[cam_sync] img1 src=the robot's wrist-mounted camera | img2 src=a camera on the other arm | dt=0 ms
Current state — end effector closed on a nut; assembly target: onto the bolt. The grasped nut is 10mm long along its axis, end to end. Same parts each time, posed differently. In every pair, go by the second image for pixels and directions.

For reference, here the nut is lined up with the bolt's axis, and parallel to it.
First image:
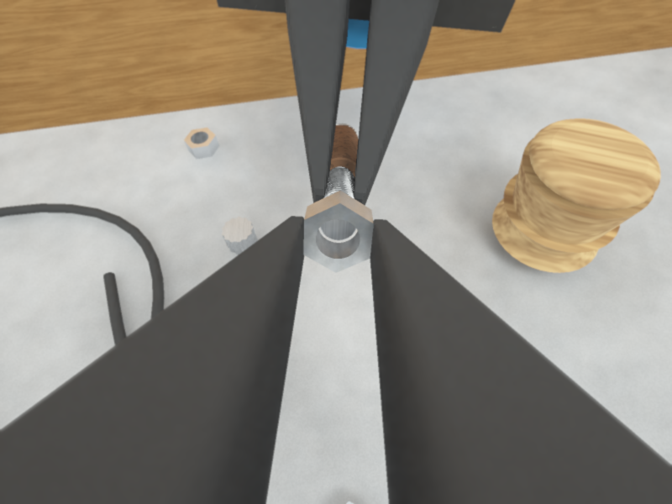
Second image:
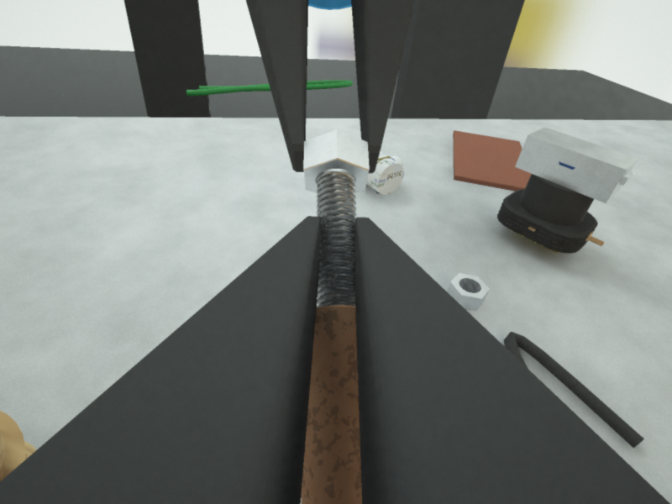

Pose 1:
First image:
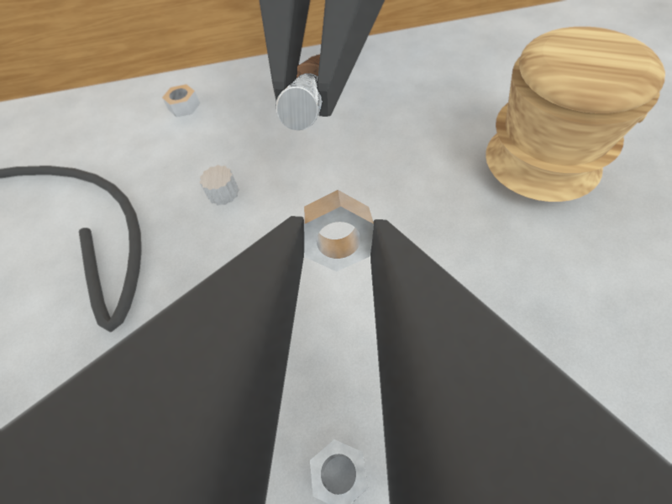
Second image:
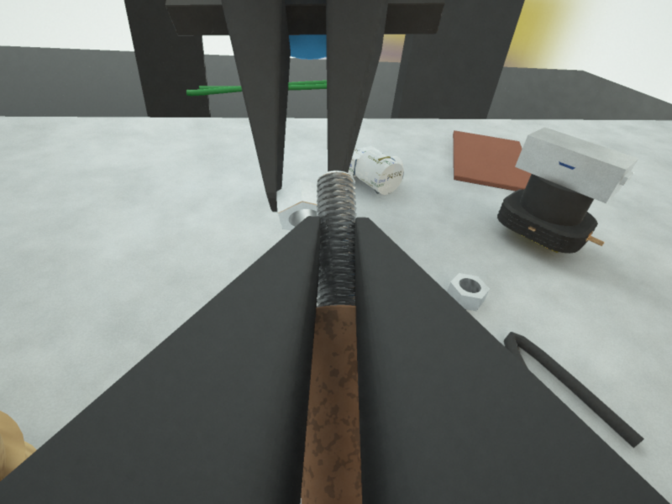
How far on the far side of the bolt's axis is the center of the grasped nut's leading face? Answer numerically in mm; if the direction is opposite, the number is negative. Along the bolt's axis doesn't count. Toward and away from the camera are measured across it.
32

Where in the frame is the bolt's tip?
x=335, y=181

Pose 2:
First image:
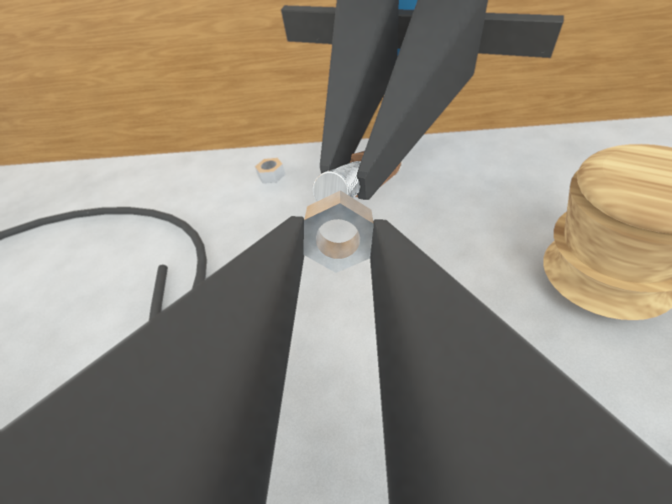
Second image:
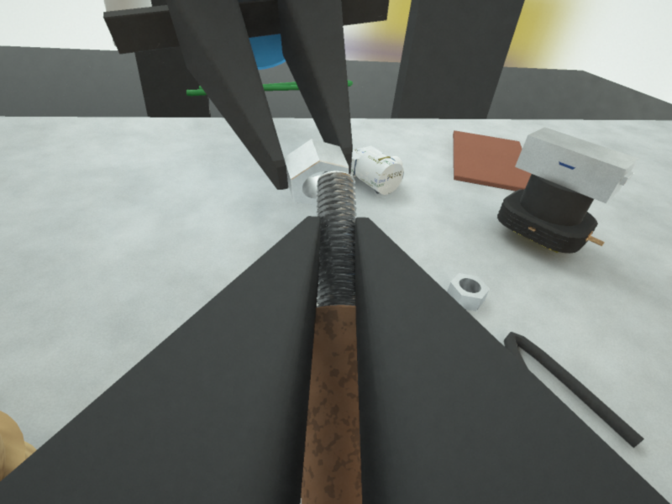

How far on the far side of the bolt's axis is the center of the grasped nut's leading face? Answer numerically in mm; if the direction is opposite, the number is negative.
9

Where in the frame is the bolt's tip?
x=335, y=181

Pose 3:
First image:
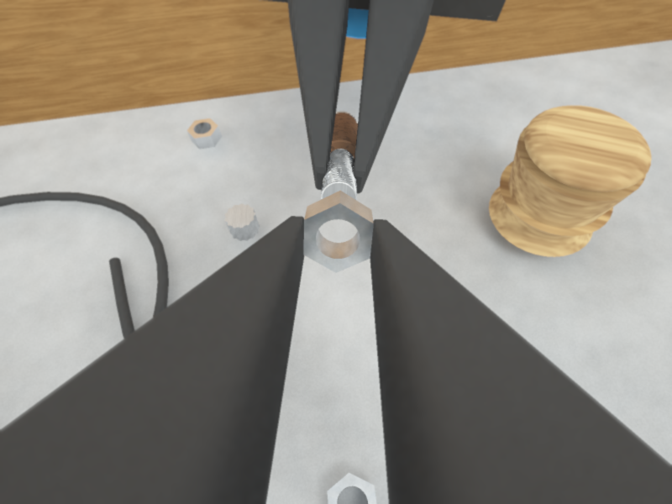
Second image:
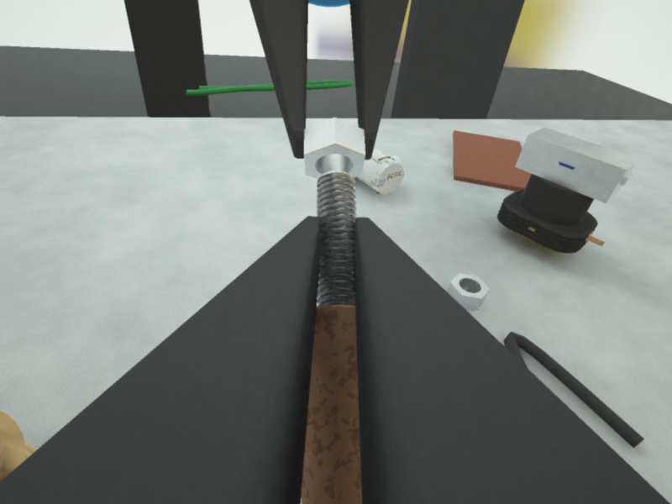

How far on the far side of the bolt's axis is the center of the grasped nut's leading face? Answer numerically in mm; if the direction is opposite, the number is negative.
5

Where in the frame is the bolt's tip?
x=335, y=181

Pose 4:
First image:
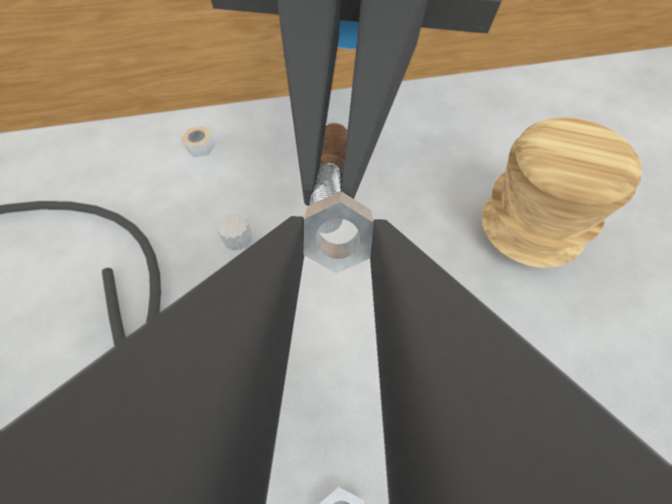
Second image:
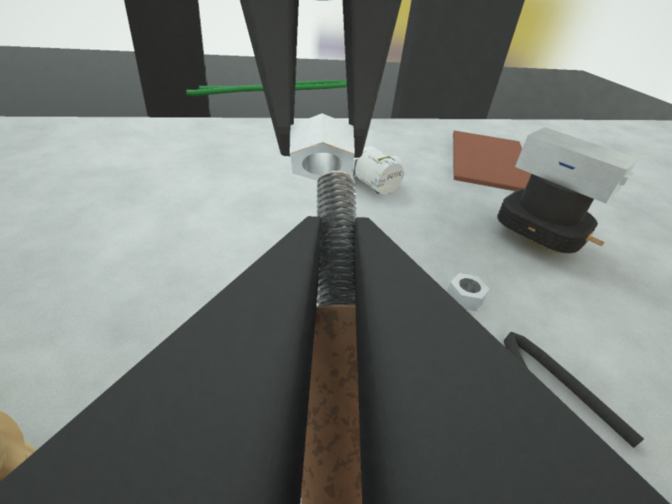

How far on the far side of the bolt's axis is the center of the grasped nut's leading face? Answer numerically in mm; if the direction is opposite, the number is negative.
0

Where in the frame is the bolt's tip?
x=335, y=181
